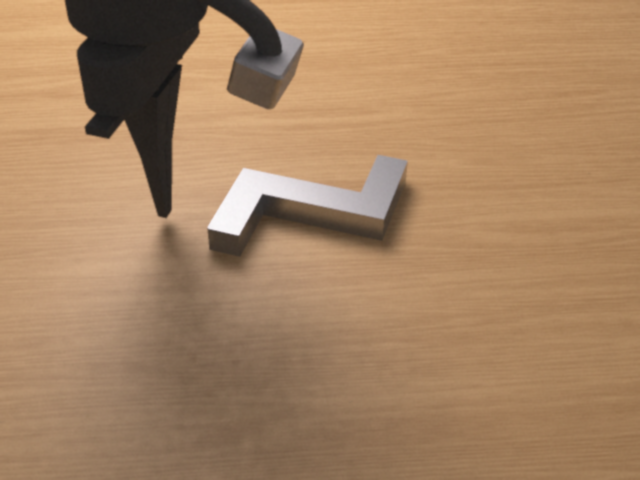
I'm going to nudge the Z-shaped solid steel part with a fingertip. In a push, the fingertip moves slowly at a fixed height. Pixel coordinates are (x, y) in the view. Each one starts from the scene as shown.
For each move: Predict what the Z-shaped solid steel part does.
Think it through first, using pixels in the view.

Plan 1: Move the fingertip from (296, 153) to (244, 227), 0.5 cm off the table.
Center of mass: (311, 203)
Looking along the push, its line passes 3.2 cm right of the center of mass.
Pushing on the right turns it counterclockwise.
Answer: It slides, and turns counterclockwise by about 35° (seen from above).

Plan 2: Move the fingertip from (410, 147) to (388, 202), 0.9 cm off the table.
Center of mass: (311, 203)
Looking along the push, its line passes 4.6 cm left of the center of mass.
Pushing on the left turns it clockwise.
Answer: It slides, and turns clockwise by about 20° (seen from above).

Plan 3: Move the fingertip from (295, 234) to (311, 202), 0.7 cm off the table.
Center of mass: (311, 203)
Looking along the push, its line passes 0.1 cm left of the center of mass.
That leaves almost no lever to turn it.
Answer: It slides along with almost no turn.

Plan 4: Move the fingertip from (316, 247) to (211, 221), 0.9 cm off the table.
Center of mass: (311, 203)
Looking along the push, its line passes 3.8 cm left of the center of mass.
Pushing on the left turns it clockwise.
Answer: It slides, and turns clockwise by about 15° (seen from above).

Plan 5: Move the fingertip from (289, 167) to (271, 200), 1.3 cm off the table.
Center of mass: (311, 203)
Looking along the push, its line passes 2.4 cm right of the center of mass.
Pushing on the right turns it counterclockwise.
Answer: It slides, and turns counterclockwise by about 20° (seen from above).

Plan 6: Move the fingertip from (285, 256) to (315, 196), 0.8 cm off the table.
Center of mass: (311, 203)
The line of the push goes through the center of mass.
That leaves almost no lever to turn it.
Answer: It slides along with almost no turn.
